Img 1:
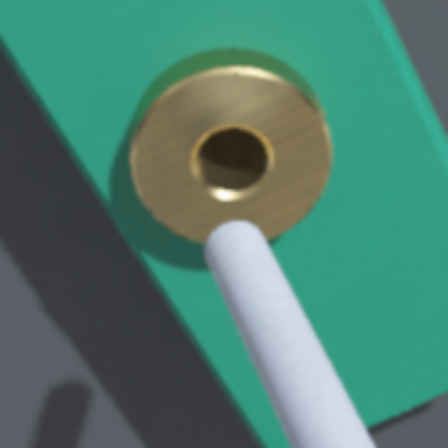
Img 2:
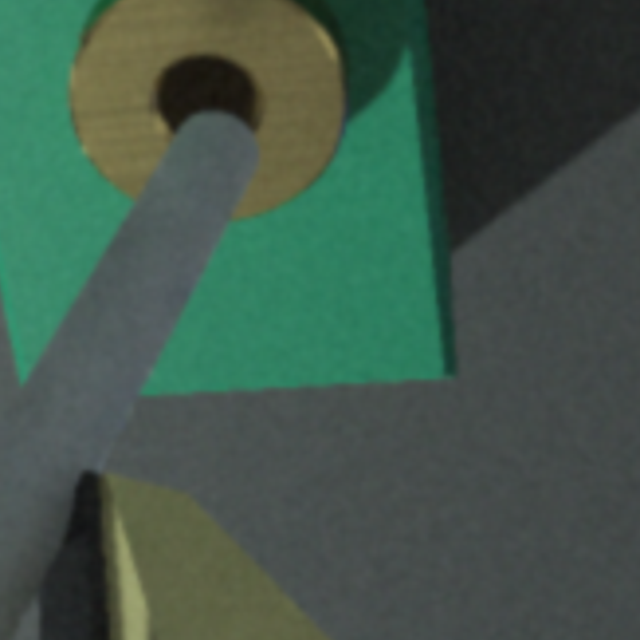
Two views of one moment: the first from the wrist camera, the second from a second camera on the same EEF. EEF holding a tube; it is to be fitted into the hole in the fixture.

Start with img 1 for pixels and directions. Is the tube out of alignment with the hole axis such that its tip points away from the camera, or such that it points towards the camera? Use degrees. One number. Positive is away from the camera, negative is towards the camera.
-1.0
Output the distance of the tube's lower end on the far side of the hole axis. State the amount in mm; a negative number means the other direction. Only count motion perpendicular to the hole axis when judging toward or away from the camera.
+3.1
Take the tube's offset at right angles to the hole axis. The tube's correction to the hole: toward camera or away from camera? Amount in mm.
Toward camera, 3.1 mm.
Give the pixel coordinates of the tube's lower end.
[234, 248]
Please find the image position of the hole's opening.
[232, 162]
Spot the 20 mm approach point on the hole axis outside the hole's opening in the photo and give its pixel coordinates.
[245, 258]
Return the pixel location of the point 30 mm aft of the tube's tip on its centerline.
[321, 424]
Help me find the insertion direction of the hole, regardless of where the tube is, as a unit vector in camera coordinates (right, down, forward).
[-0.13, -0.52, 0.85]
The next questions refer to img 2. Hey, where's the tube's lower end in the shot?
[216, 151]
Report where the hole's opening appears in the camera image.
[206, 104]
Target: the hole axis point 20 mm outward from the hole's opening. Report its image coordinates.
[186, 240]
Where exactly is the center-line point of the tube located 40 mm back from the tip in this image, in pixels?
[43, 457]
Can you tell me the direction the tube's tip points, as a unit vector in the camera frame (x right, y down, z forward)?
[0.37, -0.41, 0.83]
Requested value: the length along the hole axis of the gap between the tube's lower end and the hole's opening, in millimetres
12.5 mm
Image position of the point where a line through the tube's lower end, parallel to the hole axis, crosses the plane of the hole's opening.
[227, 71]
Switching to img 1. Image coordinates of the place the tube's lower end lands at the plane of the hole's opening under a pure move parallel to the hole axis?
[227, 189]
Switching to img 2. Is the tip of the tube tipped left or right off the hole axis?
Right
